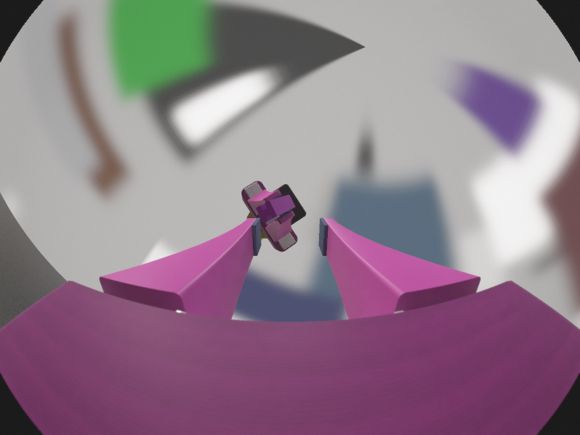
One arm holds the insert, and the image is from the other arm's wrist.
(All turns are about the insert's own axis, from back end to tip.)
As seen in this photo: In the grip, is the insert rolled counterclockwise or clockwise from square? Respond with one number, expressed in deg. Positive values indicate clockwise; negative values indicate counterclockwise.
6
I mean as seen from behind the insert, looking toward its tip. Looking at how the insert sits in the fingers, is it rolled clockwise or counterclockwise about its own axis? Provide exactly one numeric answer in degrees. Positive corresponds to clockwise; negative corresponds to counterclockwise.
-6
